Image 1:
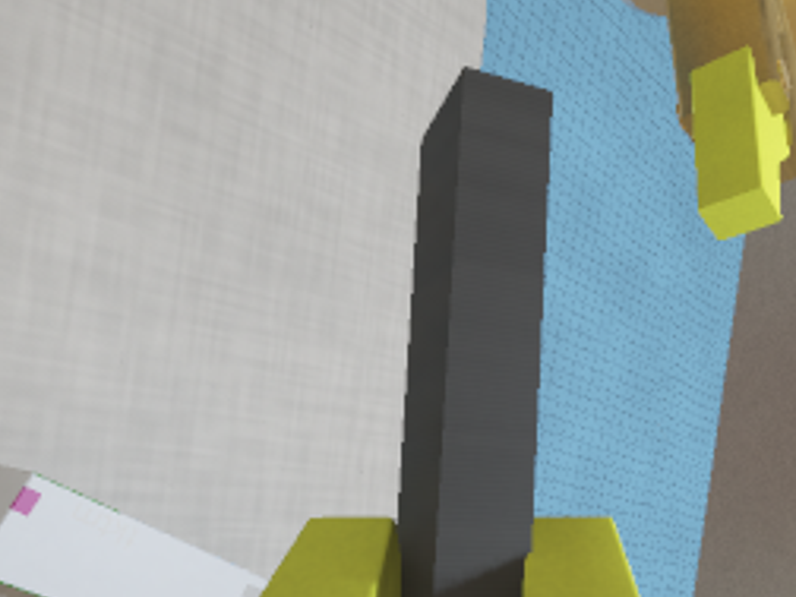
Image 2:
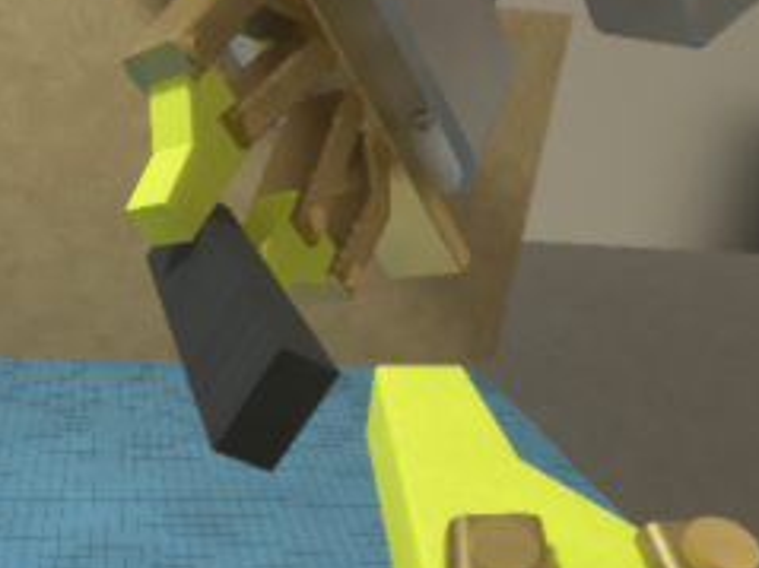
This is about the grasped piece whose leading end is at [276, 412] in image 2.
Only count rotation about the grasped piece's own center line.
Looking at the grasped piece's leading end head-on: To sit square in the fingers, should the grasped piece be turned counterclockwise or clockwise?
Clockwise

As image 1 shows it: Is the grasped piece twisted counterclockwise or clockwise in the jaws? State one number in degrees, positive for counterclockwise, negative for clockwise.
-24

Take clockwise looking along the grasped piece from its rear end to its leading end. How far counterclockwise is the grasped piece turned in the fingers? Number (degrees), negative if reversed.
-24

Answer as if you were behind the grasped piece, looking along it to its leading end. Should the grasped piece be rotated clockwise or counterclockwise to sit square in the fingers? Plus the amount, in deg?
Counterclockwise, 24 deg

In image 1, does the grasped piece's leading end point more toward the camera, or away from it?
Away
